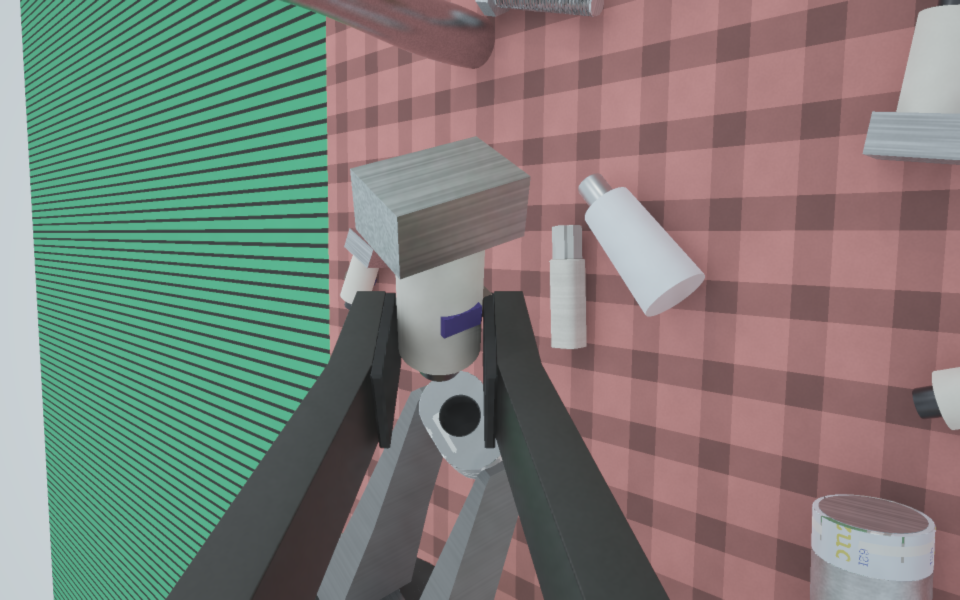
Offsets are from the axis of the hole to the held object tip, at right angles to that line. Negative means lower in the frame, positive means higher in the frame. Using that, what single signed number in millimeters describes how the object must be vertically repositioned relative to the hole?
-5.4 mm

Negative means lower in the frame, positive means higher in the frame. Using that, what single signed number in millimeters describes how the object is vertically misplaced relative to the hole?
+5.4 mm

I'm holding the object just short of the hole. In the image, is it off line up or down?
up

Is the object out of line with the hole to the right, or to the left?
left

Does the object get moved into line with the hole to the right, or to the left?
right

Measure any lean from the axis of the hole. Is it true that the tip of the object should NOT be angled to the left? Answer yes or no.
yes

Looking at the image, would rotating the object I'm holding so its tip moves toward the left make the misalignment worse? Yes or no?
Yes

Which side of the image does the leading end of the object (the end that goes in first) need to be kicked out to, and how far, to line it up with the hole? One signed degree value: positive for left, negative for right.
-9°

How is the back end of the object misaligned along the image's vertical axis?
Tilted up
